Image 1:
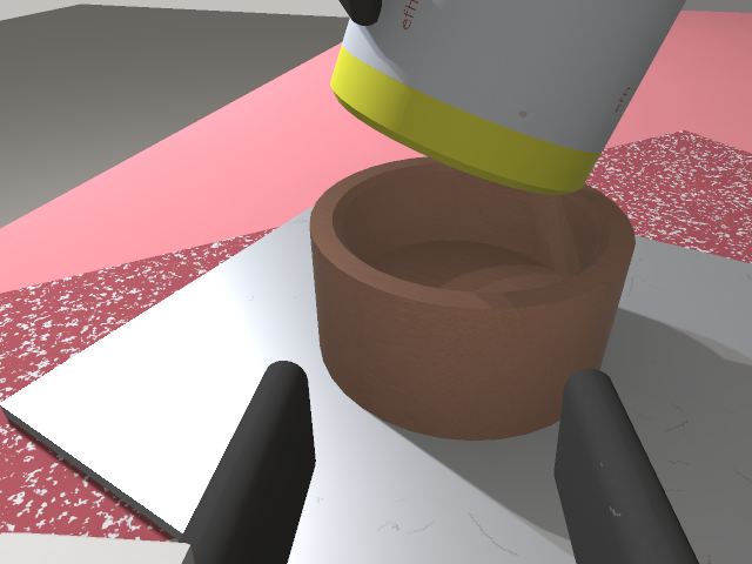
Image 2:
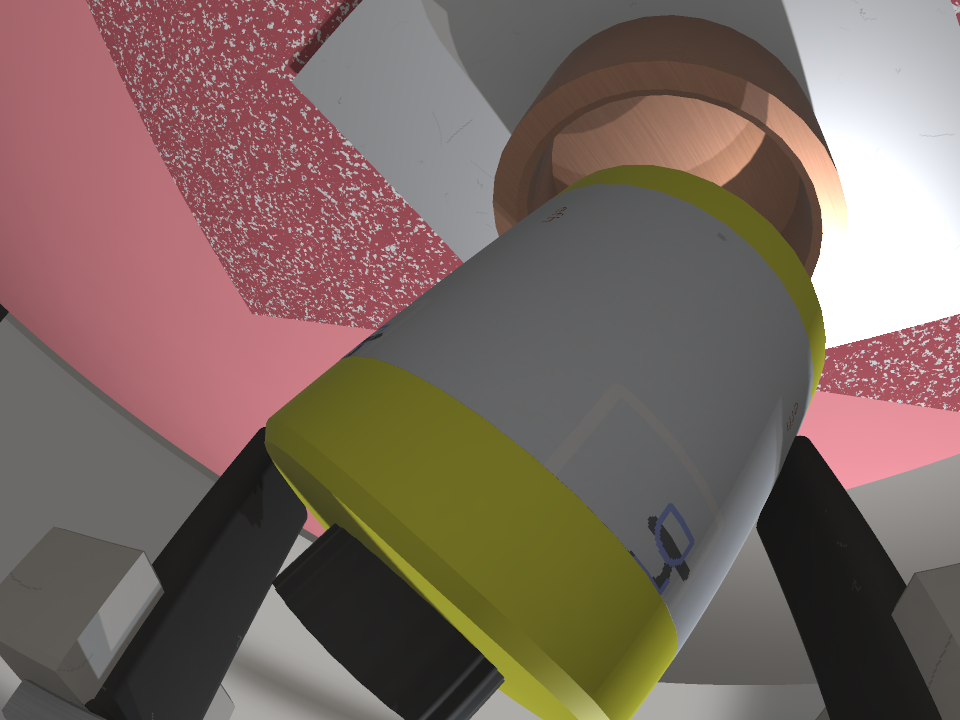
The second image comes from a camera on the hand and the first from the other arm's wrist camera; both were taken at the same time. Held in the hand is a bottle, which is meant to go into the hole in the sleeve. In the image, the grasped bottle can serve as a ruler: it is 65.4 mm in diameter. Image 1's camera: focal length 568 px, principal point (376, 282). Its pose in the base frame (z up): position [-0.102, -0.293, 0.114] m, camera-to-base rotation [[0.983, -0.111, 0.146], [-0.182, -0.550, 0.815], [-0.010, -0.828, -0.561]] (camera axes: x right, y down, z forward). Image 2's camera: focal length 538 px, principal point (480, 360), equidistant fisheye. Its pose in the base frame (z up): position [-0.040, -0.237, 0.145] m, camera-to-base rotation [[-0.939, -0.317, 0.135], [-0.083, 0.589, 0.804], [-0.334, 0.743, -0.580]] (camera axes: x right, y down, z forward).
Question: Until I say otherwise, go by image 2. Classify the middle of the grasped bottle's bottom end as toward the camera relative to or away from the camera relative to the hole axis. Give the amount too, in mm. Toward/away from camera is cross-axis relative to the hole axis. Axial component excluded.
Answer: Away, 3.8 mm
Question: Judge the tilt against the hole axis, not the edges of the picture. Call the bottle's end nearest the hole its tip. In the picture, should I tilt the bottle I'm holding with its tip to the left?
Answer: Yes
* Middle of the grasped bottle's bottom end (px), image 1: (454, 137)
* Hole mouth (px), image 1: (467, 214)
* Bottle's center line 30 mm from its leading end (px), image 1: (508, 10)
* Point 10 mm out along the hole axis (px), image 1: (470, 179)
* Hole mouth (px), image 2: (667, 238)
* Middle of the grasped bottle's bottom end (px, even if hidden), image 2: (671, 314)
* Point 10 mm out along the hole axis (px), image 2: (663, 265)
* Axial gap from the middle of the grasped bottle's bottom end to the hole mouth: 20.3 mm
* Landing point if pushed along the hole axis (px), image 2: (679, 253)
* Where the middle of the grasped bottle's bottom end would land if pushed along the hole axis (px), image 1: (449, 211)
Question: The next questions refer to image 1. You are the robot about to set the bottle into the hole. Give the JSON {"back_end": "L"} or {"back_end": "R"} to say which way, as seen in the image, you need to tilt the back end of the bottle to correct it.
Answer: {"back_end": "L"}
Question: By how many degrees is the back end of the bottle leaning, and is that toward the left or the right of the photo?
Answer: 19.3°, toward the right.
